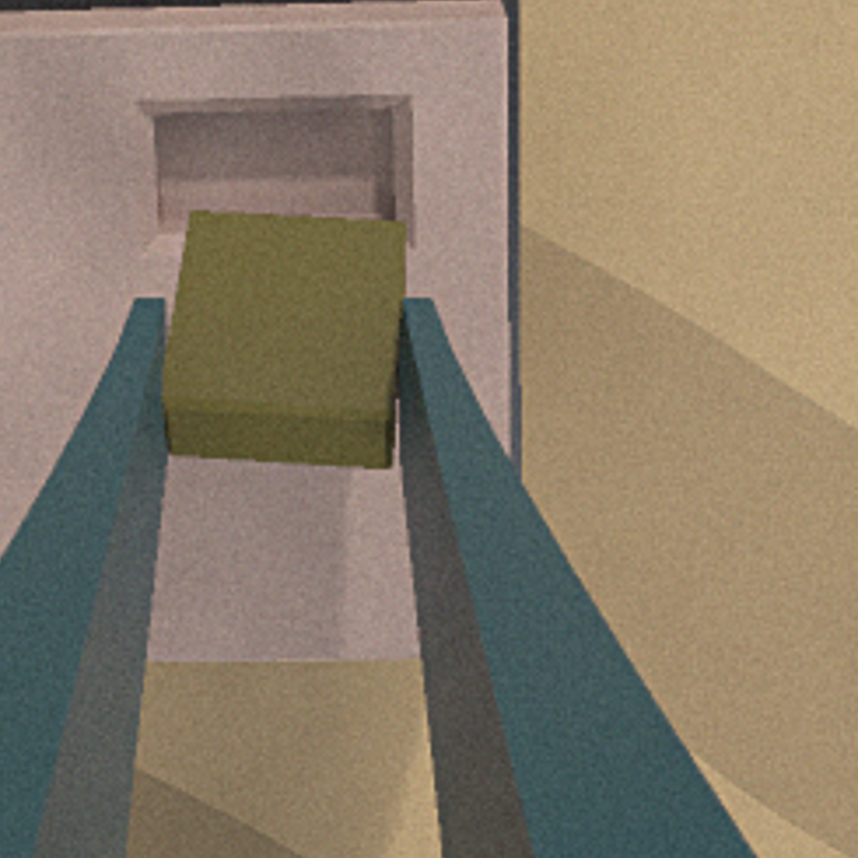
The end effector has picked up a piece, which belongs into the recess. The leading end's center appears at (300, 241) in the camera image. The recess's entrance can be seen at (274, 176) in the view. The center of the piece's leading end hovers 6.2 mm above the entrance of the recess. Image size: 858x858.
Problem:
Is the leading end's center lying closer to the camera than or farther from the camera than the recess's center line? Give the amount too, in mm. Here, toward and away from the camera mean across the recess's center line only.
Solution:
4.1 mm farther

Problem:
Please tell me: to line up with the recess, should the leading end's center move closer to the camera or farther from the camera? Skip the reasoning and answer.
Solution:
Closer

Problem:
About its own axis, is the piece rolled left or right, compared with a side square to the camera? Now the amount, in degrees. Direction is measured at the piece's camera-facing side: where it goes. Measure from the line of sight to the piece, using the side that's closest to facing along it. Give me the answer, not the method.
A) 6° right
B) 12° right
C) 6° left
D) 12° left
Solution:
C

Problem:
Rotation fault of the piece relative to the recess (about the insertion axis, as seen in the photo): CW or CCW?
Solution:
CW

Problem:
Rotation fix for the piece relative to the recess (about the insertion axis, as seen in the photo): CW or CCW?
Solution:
CCW

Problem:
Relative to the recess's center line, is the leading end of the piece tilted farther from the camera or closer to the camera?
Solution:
Closer

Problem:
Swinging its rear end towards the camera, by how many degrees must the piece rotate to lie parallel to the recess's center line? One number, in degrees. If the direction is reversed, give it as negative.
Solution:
+33
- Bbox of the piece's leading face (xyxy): [198, 210, 400, 271]
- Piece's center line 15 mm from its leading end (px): (284, 375)
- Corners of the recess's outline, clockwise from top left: (150, 118), (393, 112), (395, 234), (157, 239)
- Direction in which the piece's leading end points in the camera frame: [0.10, -0.74, 0.67]
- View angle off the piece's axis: 53°
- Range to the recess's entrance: 18.9 cm
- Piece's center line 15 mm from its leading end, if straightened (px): (295, 299)
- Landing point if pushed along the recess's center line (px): (301, 219)
